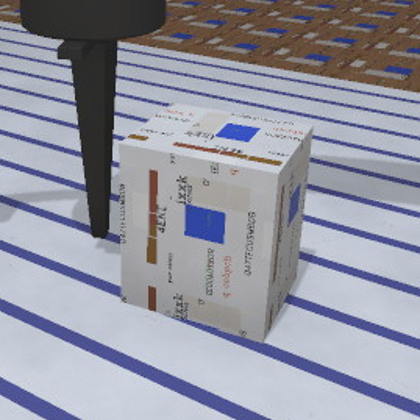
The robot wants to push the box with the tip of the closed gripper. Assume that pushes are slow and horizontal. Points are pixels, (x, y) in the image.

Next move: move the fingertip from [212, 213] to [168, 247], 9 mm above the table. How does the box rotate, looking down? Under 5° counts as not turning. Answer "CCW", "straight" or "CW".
CCW
